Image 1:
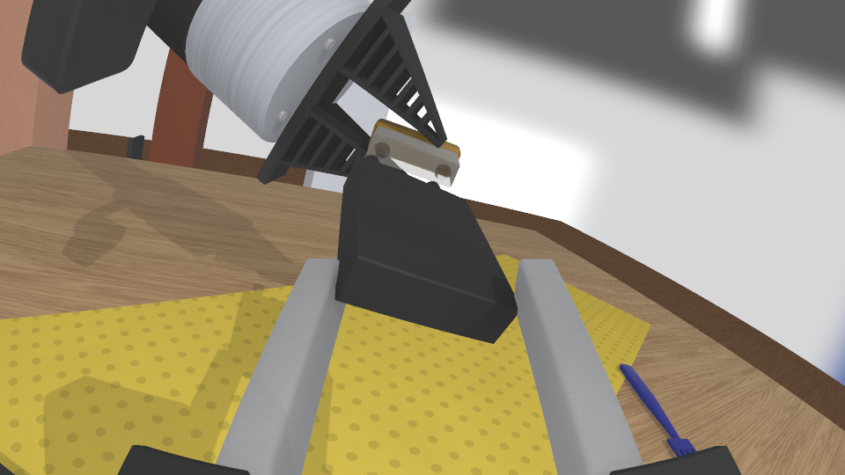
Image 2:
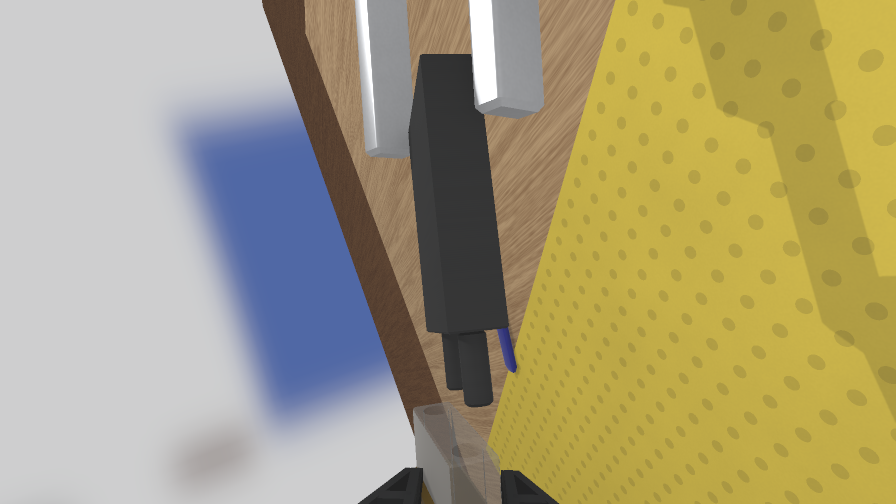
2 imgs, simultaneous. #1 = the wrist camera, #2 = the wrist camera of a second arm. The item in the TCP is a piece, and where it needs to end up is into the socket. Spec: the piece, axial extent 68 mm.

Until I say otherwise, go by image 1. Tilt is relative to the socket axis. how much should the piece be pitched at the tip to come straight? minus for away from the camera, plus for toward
-2°
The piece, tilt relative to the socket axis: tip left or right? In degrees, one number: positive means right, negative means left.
-10
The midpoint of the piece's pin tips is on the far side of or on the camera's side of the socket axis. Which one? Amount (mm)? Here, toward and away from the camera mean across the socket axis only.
Far side, 3 mm
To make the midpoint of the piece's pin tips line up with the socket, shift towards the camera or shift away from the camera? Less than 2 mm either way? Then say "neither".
Towards
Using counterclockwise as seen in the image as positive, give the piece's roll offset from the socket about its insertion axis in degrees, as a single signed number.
-7
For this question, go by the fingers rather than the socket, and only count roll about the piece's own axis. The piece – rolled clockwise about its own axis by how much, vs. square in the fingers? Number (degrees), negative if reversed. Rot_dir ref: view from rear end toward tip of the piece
28
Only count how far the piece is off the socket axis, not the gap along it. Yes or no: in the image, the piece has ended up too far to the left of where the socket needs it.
Yes
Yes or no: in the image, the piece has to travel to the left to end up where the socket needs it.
No
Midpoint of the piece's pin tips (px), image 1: (401, 175)
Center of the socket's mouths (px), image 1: (412, 161)
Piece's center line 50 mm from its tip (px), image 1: (421, 256)
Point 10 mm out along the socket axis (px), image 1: (411, 169)
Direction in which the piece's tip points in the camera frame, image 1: [-0.16, -0.53, 0.83]
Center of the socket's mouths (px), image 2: (449, 428)
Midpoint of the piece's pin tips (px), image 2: (467, 395)
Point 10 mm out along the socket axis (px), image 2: (446, 383)
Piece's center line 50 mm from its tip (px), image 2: (444, 173)
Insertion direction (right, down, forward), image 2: [0.06, 1.00, 0.04]
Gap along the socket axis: 7 mm
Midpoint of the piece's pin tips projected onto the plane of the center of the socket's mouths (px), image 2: (469, 428)
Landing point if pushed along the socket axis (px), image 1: (403, 168)
